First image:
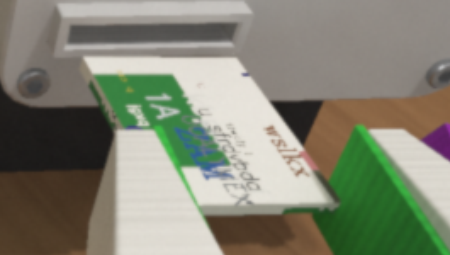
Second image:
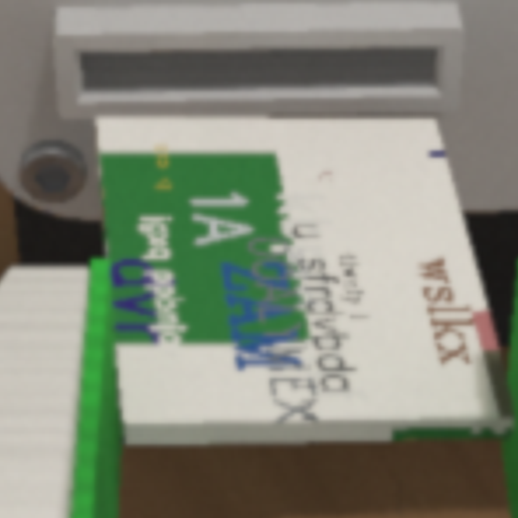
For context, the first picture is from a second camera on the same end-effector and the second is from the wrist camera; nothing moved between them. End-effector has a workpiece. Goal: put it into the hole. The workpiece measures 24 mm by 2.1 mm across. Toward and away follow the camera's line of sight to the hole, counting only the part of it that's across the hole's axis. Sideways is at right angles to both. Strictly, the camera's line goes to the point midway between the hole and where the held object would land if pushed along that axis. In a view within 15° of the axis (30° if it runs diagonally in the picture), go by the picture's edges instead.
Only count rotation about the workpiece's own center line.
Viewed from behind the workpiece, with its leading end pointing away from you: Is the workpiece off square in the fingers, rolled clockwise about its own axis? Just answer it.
yes
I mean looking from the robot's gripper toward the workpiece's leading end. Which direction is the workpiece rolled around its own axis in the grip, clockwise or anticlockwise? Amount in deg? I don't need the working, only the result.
4° clockwise
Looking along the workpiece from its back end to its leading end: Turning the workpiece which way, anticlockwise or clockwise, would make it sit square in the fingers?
anticlockwise
